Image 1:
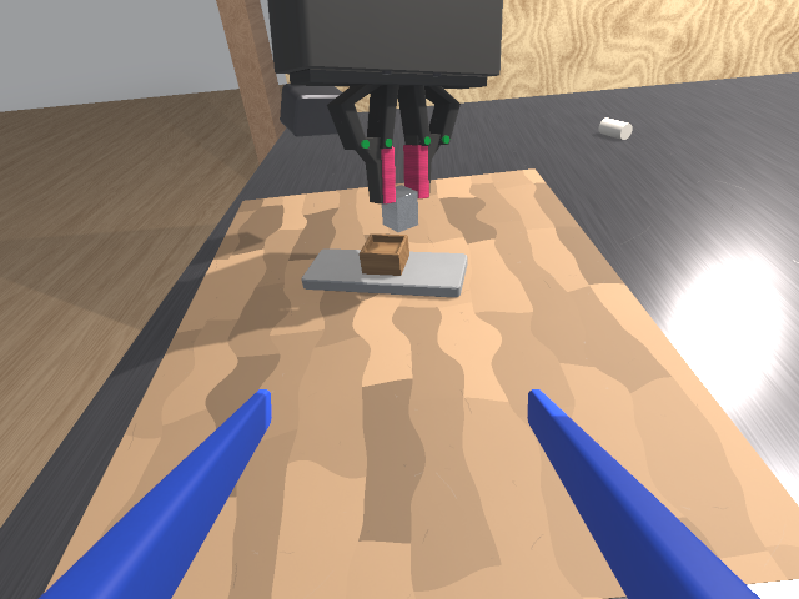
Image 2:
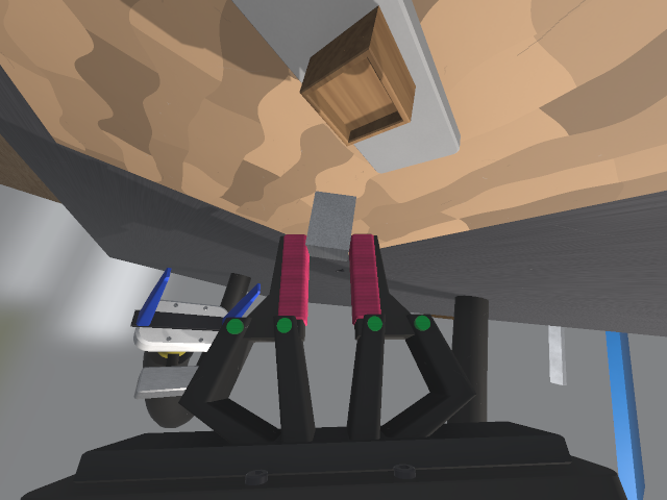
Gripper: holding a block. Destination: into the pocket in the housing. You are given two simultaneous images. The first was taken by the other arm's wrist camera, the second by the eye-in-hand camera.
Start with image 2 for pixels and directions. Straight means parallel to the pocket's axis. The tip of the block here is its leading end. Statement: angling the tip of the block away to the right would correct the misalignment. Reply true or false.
true

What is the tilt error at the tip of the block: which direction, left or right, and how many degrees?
Left, 3°

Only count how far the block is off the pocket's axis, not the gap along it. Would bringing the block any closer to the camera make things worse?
No
